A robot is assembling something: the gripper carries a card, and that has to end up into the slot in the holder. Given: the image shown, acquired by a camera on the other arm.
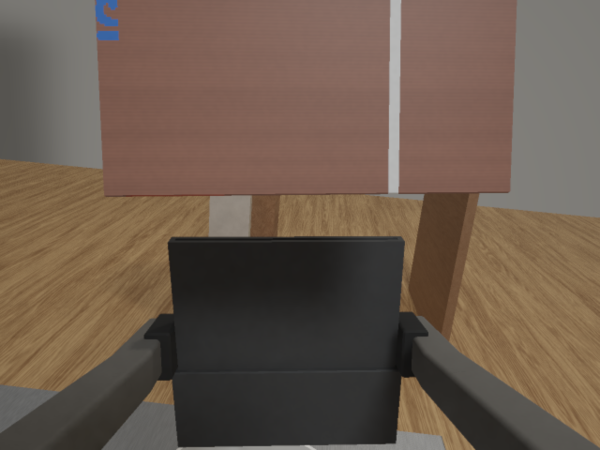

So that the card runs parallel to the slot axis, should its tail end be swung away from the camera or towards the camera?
towards
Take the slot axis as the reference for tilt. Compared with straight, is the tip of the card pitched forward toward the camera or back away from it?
The tip is pitched forward toward the camera.
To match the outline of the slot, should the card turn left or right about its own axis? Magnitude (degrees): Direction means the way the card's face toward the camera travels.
3° left
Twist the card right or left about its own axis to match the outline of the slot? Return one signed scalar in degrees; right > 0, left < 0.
-3
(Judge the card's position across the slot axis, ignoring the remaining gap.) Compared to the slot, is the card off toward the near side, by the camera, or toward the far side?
Toward the near side, 47 mm.
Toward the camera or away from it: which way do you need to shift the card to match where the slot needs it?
Away
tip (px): (313, 194)
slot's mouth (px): (287, 239)
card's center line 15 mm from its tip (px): (312, 79)
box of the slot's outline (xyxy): [178, 237, 394, 240]
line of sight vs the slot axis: 71°
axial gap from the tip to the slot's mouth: 23 mm
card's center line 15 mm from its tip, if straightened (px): (315, 76)
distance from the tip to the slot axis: 47 mm
